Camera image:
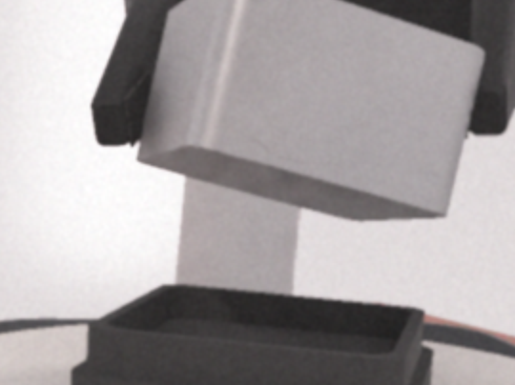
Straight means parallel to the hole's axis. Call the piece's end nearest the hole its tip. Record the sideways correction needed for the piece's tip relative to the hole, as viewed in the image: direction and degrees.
Right, 9°

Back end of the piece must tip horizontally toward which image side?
Left

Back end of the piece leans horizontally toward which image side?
Right

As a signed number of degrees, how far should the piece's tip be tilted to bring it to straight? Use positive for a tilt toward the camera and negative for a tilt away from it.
-11°
